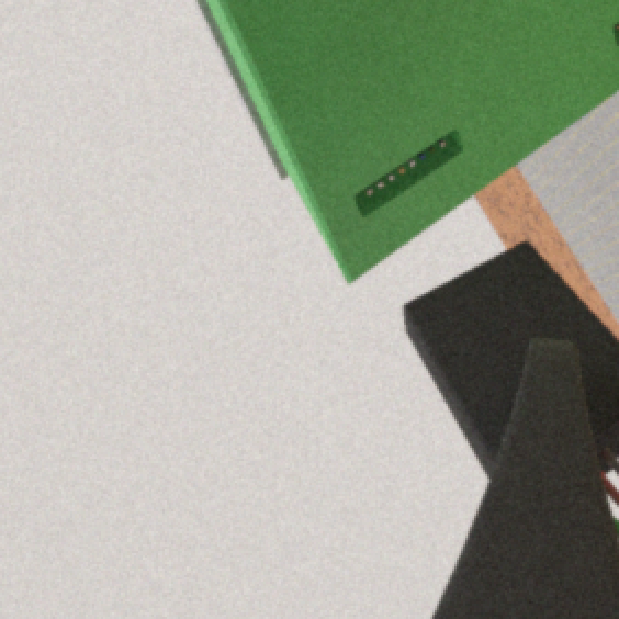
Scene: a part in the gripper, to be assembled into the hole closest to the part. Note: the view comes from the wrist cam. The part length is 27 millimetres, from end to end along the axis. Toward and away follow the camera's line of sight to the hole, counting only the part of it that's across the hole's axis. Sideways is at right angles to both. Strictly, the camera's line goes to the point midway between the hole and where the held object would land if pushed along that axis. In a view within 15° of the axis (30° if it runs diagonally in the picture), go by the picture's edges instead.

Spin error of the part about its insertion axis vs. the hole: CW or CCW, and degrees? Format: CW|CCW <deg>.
CW 13
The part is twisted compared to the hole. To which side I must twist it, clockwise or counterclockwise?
Counterclockwise
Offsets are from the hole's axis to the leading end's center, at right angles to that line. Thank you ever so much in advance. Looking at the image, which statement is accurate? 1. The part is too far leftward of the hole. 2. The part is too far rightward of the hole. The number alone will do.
1
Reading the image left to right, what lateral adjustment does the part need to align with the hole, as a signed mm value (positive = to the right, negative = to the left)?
+3.4 mm
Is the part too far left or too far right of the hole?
left
